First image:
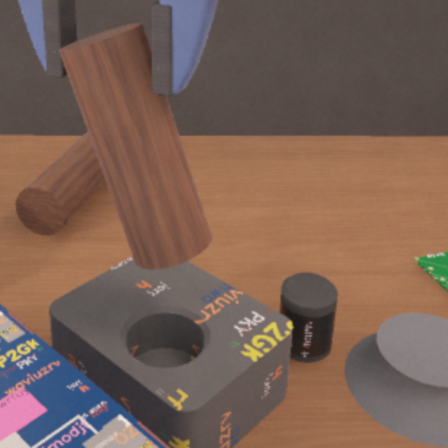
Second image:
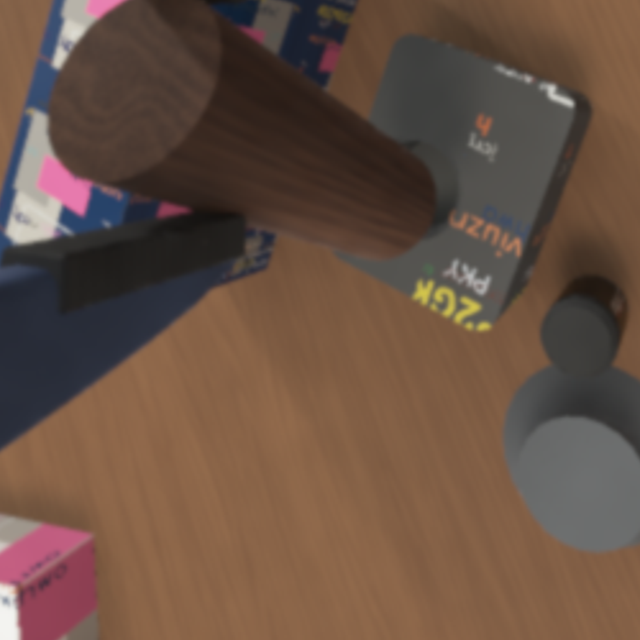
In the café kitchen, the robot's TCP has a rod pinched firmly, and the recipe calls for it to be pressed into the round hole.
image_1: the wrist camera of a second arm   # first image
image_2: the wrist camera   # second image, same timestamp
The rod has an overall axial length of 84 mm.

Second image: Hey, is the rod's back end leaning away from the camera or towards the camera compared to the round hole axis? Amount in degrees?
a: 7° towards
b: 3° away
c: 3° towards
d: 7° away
a

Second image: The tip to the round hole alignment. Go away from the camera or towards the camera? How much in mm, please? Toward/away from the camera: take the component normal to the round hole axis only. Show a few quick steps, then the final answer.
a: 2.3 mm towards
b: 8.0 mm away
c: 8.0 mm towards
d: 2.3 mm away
The second image: tip at (383, 202), round hole at (412, 188)
The first image: tip at (173, 248), round hole at (165, 334)
Let g be the gap along the axis, d the offset away from the second image's camera, and s the offset downward in the second image
s ≈ 2.0 mm
In the second image it looks 8.3 mm out along the axis: 0.45 g + 0.89 d - 0.01 s = 8.3
In the first image it looks 31.1 mm out along the axis: 0.76 g - 0.65 d - 0.09 s = 31.1
Solving: g = 34.3 mm, d = -8.0 mm
Final answer: b

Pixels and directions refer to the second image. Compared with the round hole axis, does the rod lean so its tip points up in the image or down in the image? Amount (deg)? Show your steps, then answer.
Tip at (383, 202)
50 mm back along its center line: (271, 148)
If it were straight, that would be at (255, 239)
The difference has a component of 84.2 px up in the image
At about 5.19 px/mm, that's 84.2 / 5.19 = 16.2 mm
Its back end leans asin(16.2 / 50) = 19° that way, so its tip points down in the image
Final answer: 19° down

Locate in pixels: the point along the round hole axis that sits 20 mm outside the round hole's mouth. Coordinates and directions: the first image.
(165, 292)

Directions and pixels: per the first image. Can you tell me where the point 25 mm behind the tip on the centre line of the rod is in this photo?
(152, 188)

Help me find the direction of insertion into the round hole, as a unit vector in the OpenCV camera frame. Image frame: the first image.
[-0.01, 0.92, 0.39]

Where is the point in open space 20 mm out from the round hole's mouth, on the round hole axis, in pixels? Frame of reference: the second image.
(382, 195)

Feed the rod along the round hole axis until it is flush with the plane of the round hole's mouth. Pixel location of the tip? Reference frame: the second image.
(435, 188)

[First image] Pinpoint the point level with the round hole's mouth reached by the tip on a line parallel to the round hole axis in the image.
(173, 321)

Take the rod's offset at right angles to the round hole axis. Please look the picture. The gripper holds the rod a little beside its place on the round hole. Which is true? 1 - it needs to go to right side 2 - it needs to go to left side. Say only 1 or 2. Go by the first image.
2
